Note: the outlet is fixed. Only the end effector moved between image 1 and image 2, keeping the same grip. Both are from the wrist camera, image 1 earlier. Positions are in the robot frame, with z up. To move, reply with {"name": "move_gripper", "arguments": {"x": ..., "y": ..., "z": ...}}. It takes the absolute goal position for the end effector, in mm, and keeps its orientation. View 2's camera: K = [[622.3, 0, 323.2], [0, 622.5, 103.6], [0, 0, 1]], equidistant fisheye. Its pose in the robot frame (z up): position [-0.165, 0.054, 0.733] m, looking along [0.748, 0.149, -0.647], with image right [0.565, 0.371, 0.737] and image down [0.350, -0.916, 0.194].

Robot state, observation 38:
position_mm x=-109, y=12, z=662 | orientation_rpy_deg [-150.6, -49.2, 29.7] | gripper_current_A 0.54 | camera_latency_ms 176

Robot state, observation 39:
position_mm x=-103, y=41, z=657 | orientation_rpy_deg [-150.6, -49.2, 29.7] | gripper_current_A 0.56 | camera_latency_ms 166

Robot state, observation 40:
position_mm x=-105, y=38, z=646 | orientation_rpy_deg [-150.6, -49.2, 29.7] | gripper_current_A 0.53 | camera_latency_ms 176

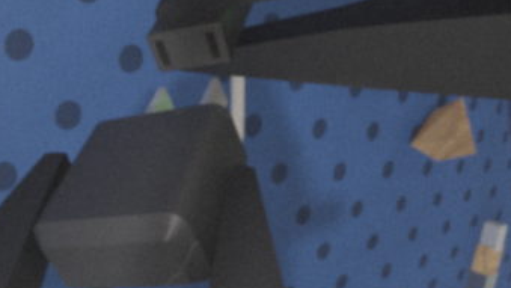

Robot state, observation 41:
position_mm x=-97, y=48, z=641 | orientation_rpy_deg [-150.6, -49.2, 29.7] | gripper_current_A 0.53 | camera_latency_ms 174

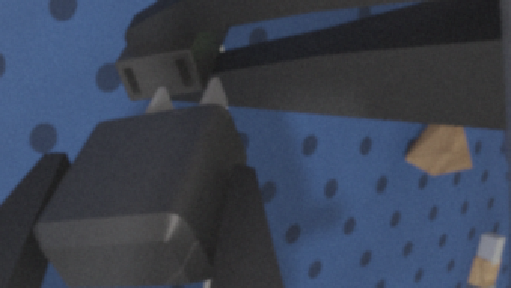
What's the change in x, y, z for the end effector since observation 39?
x=6, y=7, z=-16
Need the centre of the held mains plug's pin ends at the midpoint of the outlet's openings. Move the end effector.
{"name": "move_gripper", "arguments": {"x": -104, "y": 48, "z": 636}}
